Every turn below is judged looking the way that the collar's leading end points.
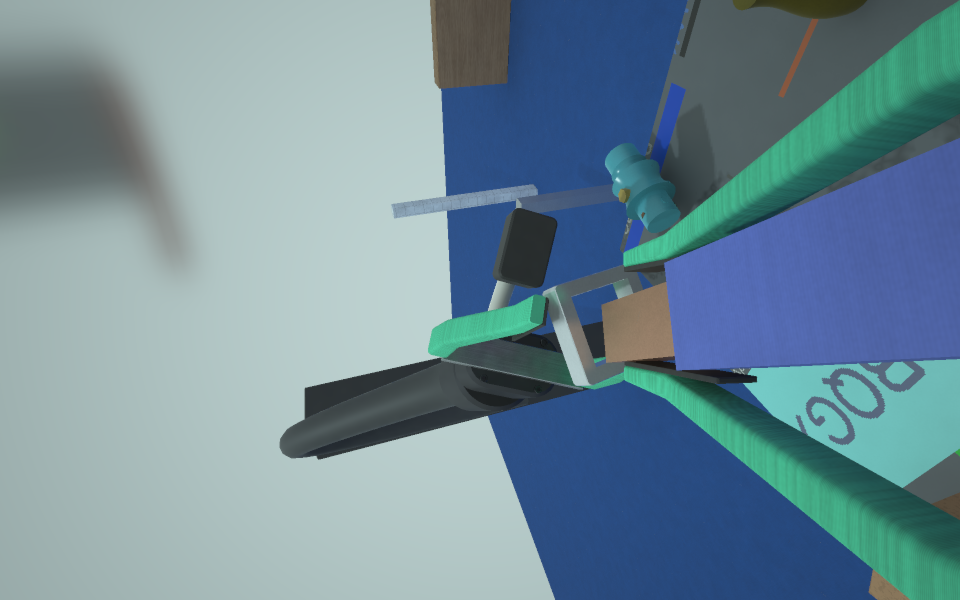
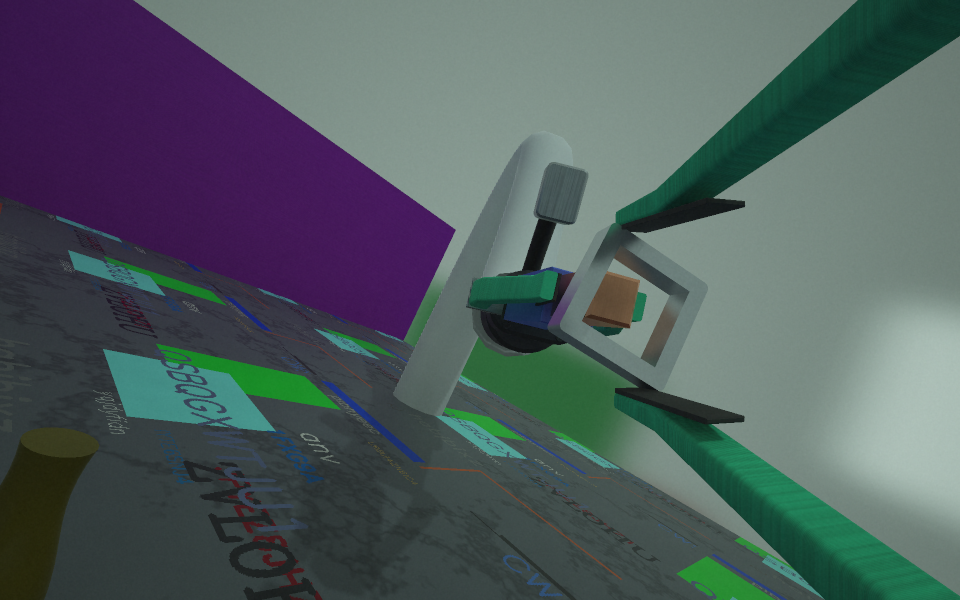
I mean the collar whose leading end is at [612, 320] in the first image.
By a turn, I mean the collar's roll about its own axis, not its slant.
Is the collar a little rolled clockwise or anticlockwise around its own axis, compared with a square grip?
Clockwise
